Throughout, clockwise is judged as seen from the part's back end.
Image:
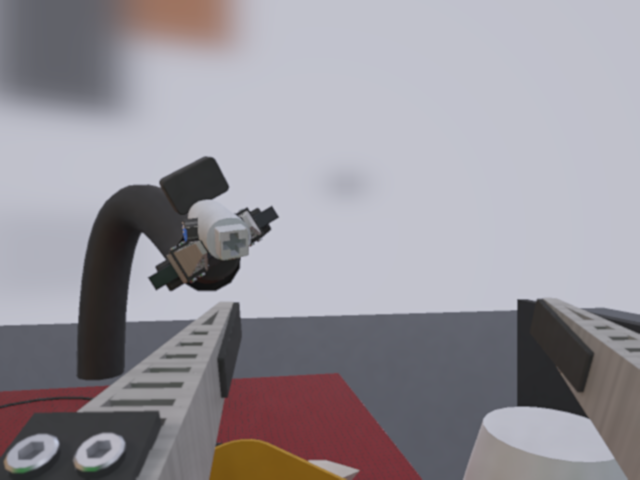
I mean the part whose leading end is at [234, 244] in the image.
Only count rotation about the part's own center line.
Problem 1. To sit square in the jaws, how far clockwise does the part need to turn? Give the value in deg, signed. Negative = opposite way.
22.7
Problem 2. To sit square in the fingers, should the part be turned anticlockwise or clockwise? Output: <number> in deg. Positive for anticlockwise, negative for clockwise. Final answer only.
-22.7
